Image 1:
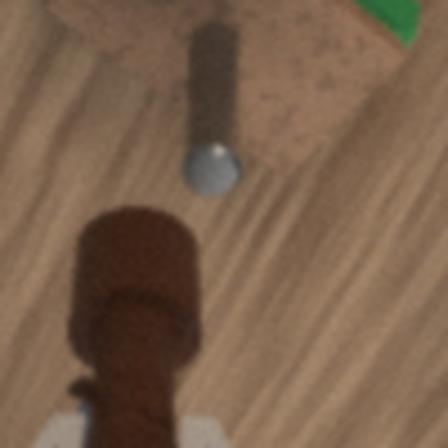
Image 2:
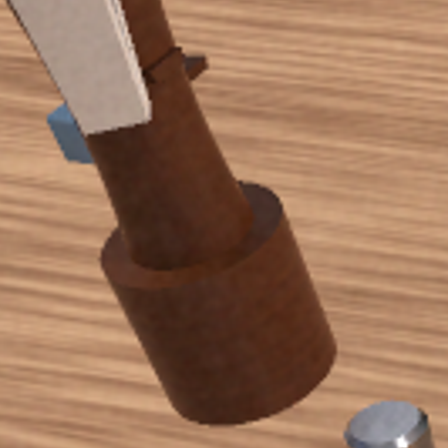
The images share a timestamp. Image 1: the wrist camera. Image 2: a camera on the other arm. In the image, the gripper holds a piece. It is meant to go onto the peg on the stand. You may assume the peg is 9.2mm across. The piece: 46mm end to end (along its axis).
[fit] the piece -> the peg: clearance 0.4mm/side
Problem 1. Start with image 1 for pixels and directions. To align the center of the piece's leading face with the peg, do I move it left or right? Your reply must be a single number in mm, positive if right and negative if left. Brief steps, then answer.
Leading end at (137, 252), peg at (211, 174)
Gap along the axis ≈ 2.5 mm
Pushed straight on, it lands at (138, 243)
Its miss has a component of 68.1 px left
Scale that way ≈ 6.54 px/mm
Offset = 68.1 / 6.54 = 10.4 mm
So: +10.4

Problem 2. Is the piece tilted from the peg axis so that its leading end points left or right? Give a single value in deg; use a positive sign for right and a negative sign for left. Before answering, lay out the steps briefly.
Leading end at (137, 252)
30 mm back along its center line: (133, 398)
If it were straight, that would be at (123, 386)
The difference has a component of 10.5 px right
At about 7.48 px/mm, that's 10.5 / 7.48 = 1.4 mm
Its rear end leans asin(1.4 / 30) = 3° that way, so its leading end points left
So: -3

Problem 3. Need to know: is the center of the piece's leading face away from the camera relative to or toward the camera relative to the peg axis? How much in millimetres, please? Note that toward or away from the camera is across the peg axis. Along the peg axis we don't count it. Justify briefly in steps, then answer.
Image 1: leading end at (137, 252), peg at (211, 174)
Image 2: leading end at (253, 370), peg at (384, 421)
Let g be the gap along the axis, d the offset away from image 1's camera, and s the offset to the right in image 1
s ≈ -10.4 mm
In image 1 it looks 12.5 mm out along the axis: 0.55 g + 0.83 d + 0.05 s = 12.5
In image 2 it looks 9.0 mm out along the axis: 0.82 g + 0.08 d - 0.57 s = 9.0
Solving: g = 2.4 mm, d = 14.1 mm
So: Away, 14.1 mm

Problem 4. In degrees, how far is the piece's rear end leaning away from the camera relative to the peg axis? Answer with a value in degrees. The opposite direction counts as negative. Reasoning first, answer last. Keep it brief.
If it were straight, the piece would be seen about 38° from end-on
It's seen about 42° from end-on
Its rear end leans 42 - 38 = 4° away from the camera, so its leading end points toward the camera
So: +4

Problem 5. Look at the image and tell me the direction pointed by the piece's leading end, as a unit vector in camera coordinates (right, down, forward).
[-0.07, -0.45, 0.89]

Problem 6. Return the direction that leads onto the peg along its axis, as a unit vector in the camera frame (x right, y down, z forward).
[-0.03, -0.38, 0.92]

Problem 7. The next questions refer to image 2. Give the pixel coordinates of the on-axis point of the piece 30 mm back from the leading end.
(146, 132)

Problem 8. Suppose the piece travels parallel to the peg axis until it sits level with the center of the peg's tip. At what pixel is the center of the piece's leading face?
(259, 388)
